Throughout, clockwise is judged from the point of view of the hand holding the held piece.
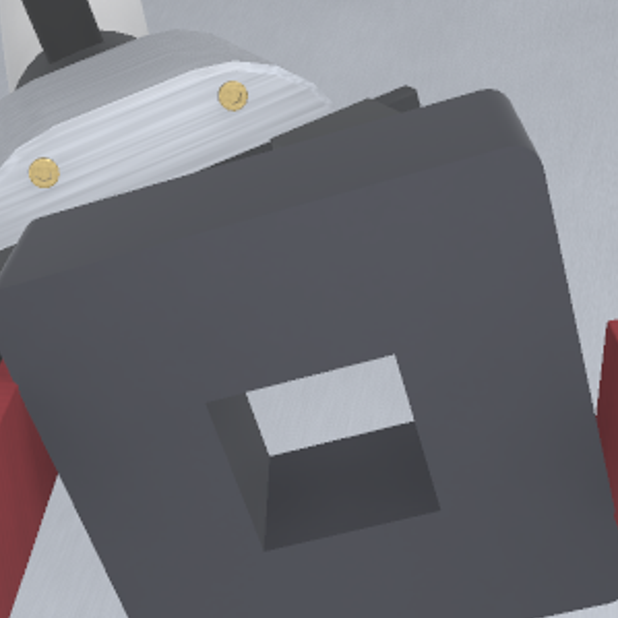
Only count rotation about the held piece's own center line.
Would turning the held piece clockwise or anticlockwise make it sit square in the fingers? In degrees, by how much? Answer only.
clockwise, 15°
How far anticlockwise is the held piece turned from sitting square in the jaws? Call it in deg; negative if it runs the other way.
+15
